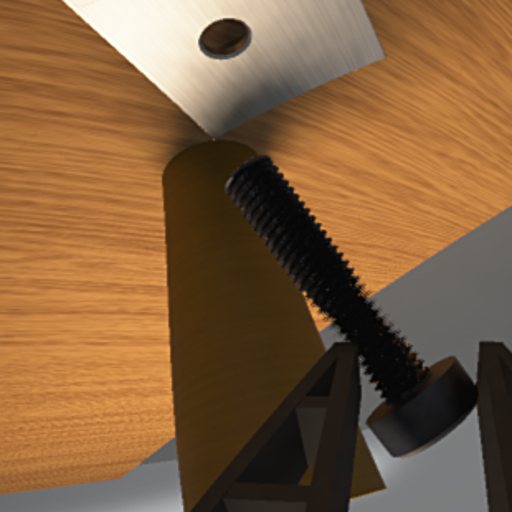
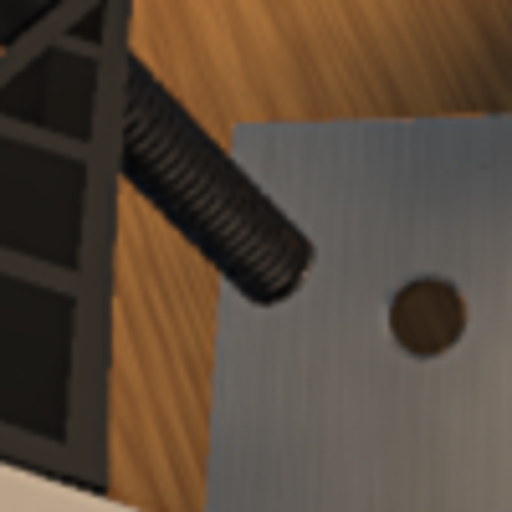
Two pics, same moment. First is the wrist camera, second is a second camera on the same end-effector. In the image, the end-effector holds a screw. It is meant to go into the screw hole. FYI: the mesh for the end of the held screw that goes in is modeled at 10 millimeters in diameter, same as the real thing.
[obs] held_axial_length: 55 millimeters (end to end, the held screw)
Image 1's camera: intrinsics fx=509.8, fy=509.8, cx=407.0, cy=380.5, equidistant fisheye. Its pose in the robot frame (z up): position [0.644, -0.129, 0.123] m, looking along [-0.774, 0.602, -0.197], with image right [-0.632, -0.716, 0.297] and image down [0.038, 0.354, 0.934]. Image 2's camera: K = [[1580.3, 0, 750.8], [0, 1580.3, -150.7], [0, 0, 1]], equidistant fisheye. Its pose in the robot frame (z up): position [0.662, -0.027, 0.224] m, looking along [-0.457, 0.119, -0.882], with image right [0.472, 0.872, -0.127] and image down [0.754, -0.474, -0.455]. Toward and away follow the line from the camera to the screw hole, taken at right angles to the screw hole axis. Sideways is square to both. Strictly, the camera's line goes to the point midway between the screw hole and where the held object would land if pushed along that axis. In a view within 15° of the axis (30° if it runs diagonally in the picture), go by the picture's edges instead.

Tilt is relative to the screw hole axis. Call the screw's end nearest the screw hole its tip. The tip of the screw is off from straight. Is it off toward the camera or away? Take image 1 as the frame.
toward
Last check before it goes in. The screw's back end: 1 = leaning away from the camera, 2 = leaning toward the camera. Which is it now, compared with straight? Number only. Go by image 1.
1
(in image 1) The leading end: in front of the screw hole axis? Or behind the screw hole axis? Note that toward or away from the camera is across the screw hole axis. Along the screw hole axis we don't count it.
in front
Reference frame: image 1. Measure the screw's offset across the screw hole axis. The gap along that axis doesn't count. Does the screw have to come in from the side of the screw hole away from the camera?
No
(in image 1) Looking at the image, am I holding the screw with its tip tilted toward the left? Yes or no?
Yes
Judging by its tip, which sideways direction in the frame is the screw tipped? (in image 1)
Left
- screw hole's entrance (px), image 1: [225, 39]
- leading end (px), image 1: [246, 172]
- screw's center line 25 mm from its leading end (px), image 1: [331, 284]
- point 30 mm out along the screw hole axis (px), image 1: [240, 125]
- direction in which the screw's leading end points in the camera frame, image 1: [-0.60, -0.79, -0.14]
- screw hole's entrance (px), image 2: [424, 315]
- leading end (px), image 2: [280, 271]
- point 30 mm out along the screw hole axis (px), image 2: [344, 267]
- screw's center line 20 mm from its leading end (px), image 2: [171, 161]
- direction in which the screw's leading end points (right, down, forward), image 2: [0.38, 0.72, 0.58]
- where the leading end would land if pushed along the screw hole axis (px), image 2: [414, 344]
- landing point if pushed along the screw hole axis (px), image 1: [221, 26]
